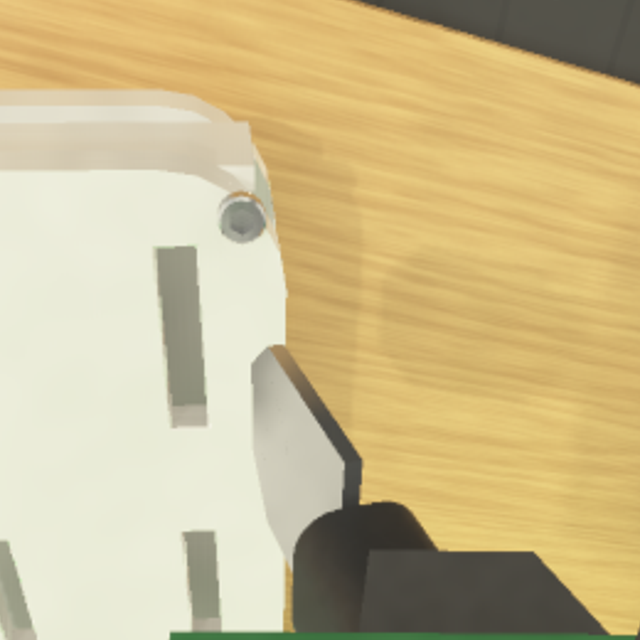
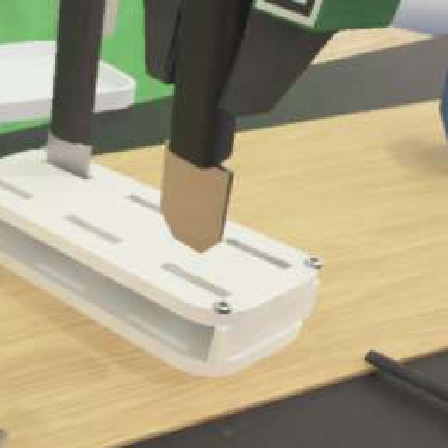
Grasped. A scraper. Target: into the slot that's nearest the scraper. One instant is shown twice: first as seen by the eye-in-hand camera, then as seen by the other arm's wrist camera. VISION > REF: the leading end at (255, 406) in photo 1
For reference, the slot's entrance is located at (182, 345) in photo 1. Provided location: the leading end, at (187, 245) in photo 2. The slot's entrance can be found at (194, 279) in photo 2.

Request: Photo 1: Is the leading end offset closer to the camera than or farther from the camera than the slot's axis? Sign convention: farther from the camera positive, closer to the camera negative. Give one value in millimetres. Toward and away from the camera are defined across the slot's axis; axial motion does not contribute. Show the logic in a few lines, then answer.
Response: Photo 1: leading end at (255, 406), slot at (182, 345)
Photo 2: leading end at (187, 245), slot at (194, 279)
Let g be the gap along the axis, d the offset away from photo 1's camera, and s the offset to the right in photo 1
s ≈ 8.8 mm
In photo 1 it looks 7.0 mm out along the axis: 0.53 g + 0.84 d - 0.05 s = 7.0
In photo 2 it looks 10.1 mm out along the axis: 0.89 g + 0.26 d - 0.38 s = 10.1
Solving: g = 15.3 mm, d = -0.8 mm
Answer: -0.8
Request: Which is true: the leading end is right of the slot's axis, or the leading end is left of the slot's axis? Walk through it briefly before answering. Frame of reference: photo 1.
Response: Leading end at (255, 406), slot at (182, 345)
Gap along the axis ≈ 15.4 mm
Pushed straight in, it lands at (248, 337)
Its miss has a component of 66.0 px right
Scale that way ≈ 7.49 px/mm
Offset = 66.0 / 7.49 = 8.8 mm
Answer: right
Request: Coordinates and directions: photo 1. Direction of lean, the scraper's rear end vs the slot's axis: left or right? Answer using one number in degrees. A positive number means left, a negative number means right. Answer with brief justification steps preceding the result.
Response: Leading end at (255, 406)
30 mm back along its center line: (339, 551)
If it were straight, that would be at (273, 581)
The difference has a component of 66.9 px right
At about 9.77 px/mm, that's 66.9 / 9.77 = 6.8 mm
Its rear end leans asin(6.8 / 30) = 13° that way, so its leading end points left
Answer: -13
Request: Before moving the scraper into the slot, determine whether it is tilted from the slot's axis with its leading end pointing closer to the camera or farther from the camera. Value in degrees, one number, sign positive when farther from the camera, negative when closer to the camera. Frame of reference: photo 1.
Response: 6
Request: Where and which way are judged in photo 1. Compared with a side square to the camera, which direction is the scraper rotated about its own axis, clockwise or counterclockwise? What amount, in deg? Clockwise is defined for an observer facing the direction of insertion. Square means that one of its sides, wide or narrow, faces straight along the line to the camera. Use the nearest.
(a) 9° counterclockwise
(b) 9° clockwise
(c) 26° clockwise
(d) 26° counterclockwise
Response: c
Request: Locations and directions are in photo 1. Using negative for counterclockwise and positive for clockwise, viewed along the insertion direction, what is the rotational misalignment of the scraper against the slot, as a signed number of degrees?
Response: +2°
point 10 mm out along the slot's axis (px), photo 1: (183, 389)
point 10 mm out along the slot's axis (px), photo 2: (200, 251)
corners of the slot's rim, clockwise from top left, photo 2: (158, 265), (168, 261), (233, 293), (223, 298)
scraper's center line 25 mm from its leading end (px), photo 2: (196, 176)
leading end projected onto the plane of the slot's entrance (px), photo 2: (179, 288)
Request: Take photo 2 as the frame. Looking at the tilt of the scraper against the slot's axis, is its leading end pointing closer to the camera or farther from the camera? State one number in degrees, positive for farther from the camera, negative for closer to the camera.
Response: 14
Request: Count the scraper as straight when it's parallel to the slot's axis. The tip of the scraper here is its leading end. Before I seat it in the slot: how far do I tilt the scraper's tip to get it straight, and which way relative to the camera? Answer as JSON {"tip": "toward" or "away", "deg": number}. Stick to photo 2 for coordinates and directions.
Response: {"tip": "toward", "deg": 14}
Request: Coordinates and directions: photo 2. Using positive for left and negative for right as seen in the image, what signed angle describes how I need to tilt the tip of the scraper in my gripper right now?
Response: 3°
